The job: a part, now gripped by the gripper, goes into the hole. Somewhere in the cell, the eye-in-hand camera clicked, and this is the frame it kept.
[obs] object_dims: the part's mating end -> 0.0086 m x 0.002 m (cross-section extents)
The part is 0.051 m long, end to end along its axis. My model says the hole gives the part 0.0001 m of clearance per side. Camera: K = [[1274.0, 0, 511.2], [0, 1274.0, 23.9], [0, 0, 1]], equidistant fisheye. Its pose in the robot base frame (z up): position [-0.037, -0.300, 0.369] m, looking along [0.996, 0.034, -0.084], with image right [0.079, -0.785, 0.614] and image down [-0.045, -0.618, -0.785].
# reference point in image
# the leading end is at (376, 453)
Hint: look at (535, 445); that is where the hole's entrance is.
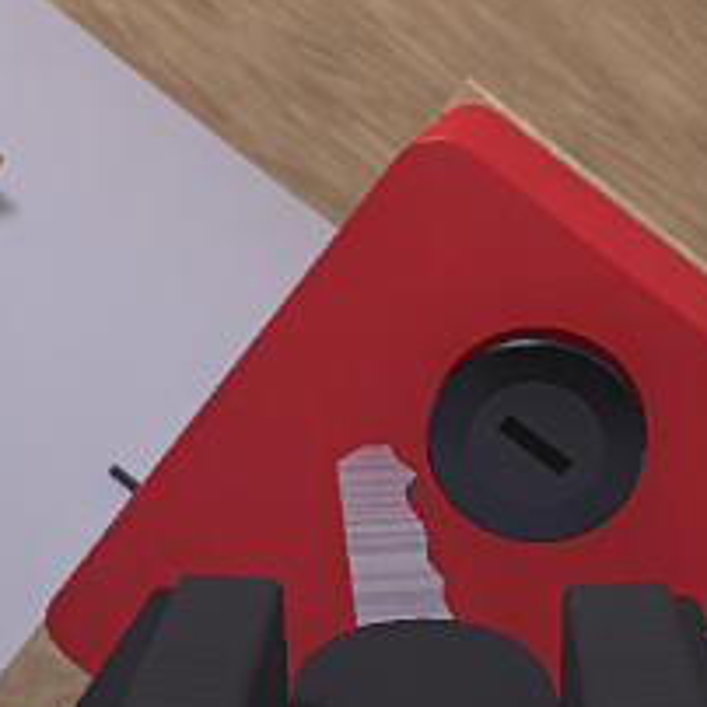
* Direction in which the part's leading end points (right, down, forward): [-0.18, -0.21, 0.96]
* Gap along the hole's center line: 4 mm
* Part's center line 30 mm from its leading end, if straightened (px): (313, 581)
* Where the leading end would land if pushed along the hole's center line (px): (382, 441)
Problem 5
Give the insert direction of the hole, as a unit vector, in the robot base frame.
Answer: [1.00, 0.00, 0.00]
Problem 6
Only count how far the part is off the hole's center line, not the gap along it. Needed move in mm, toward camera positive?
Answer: 5 mm
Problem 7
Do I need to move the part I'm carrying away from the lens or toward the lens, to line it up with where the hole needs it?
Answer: I need to move it toward the lens.
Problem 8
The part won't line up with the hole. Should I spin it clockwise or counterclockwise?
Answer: Spin it 36.8° clockwise.
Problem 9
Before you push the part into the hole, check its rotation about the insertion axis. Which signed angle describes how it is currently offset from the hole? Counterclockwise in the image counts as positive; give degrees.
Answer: +36.8°
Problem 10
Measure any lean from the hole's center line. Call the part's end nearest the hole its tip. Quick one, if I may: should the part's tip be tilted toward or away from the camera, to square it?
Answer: Away
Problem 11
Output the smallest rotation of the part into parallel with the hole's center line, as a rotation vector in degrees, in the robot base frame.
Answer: [0, -2, -18]
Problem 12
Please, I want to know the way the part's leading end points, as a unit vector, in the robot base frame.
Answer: [0.95, 0.30, -0.03]
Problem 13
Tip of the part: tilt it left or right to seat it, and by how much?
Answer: Right by 17.1°
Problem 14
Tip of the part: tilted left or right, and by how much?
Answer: Left by 17.1°
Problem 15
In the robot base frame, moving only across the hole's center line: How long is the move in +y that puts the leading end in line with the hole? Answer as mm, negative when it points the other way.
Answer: -13
